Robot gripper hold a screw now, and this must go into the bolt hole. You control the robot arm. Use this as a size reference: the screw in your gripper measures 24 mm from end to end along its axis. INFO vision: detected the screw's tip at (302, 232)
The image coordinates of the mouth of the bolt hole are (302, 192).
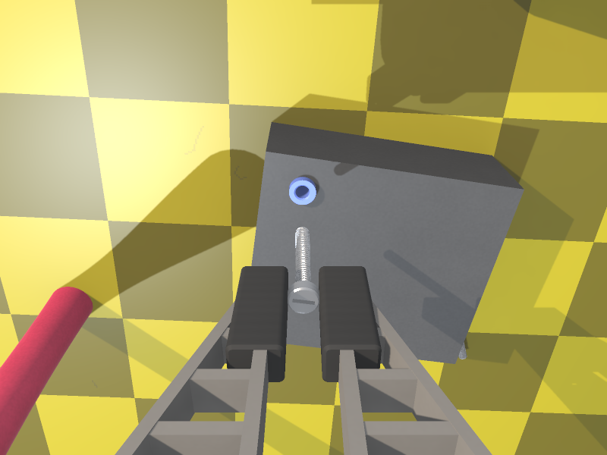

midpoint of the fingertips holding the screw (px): (303, 281)
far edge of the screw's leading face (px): (302, 238)
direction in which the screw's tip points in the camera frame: [-0.01, -0.48, 0.87]
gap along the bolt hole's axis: 17.9 mm
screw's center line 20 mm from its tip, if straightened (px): (302, 285)
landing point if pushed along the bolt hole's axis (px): (302, 197)
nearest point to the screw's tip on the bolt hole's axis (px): (302, 227)
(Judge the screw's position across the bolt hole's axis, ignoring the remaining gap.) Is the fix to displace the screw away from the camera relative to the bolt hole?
No
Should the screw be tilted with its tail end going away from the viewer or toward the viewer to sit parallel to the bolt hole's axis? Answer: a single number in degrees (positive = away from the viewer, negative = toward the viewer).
-1
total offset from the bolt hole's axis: 1.3 mm
